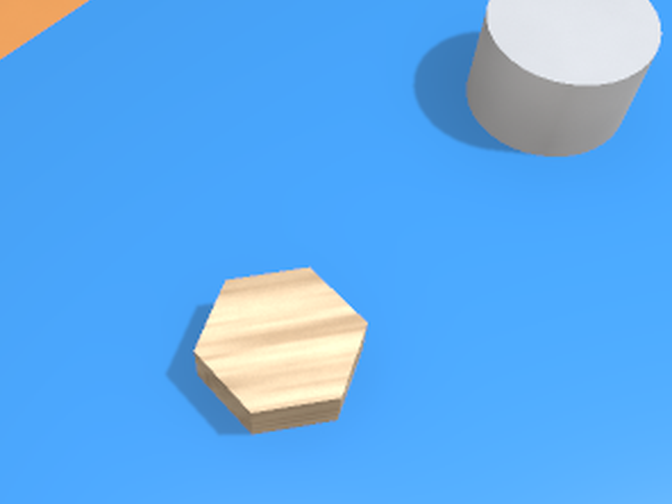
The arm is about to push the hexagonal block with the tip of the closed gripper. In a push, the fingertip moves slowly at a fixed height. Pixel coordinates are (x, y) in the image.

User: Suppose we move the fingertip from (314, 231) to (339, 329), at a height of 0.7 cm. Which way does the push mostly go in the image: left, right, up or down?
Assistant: down

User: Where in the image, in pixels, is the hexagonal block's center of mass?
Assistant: (281, 349)

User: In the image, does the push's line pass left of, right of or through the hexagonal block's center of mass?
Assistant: Right of it

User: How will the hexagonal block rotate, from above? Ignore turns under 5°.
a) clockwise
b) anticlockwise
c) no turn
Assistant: a
